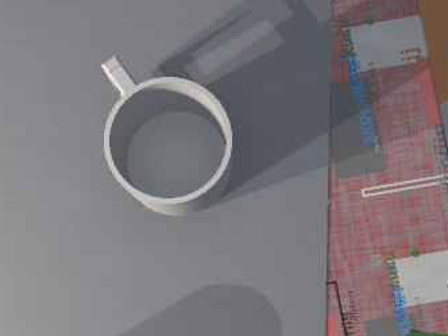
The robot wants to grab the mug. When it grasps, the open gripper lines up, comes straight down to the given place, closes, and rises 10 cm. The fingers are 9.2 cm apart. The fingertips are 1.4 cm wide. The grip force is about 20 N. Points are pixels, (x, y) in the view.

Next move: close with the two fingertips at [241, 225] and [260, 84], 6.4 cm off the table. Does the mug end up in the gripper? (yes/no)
no
